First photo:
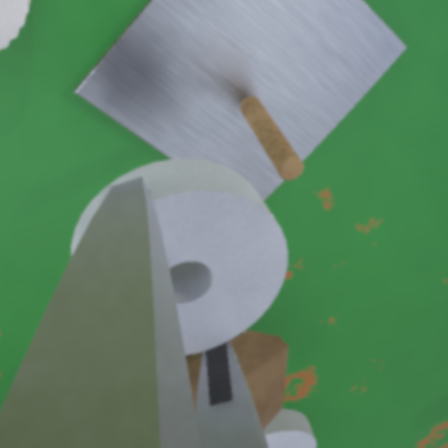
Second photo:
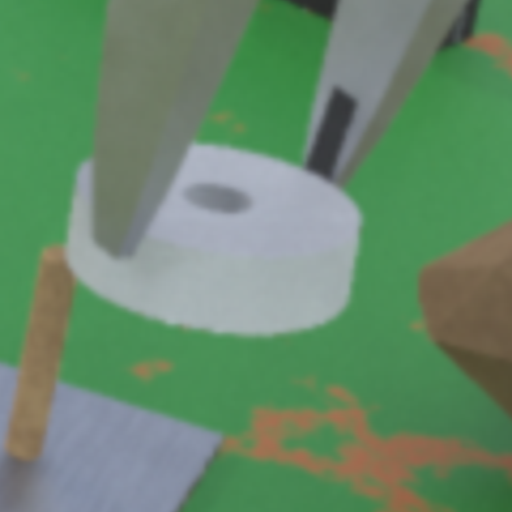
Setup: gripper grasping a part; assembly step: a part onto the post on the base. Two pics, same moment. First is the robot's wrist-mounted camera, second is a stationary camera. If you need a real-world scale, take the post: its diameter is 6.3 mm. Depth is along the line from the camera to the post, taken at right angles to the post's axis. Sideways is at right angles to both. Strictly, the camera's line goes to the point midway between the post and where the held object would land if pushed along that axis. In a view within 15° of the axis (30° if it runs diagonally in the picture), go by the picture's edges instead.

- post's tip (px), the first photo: (292, 170)
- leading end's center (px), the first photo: (171, 245)
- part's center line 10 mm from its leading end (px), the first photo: (182, 274)
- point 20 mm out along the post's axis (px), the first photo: (322, 218)
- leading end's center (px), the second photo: (206, 274)
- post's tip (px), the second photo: (62, 252)
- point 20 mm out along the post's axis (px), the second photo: (84, 142)
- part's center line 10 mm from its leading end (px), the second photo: (215, 214)
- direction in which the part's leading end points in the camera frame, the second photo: [-0.09, 0.95, 0.31]
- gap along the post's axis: 12.5 mm
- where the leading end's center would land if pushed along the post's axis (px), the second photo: (191, 345)
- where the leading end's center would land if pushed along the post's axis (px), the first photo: (163, 213)

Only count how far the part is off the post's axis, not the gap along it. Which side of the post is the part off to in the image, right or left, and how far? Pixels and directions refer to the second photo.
Right, 22.6 mm

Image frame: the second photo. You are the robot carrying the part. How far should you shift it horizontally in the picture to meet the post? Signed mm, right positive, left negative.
-22.6 mm

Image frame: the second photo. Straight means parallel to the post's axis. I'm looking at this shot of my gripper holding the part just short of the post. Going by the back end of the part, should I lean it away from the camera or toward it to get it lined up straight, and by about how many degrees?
Toward the camera, 3°

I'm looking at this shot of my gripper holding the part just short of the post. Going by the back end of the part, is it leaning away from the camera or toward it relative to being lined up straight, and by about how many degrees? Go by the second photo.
Away from the camera, 3°

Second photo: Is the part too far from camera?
No

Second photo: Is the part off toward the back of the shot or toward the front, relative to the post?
Toward the front

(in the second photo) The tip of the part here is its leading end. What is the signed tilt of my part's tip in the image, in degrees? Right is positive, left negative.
3°

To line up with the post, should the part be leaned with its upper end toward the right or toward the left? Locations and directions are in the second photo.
Its upper end should be leaned toward the right.

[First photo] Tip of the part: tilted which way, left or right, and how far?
4° to the left

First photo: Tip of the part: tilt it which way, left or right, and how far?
4° to the right

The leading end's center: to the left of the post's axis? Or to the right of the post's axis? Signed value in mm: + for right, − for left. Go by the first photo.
-31.6

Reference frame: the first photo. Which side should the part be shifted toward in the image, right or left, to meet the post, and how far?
Right, 31.6 mm
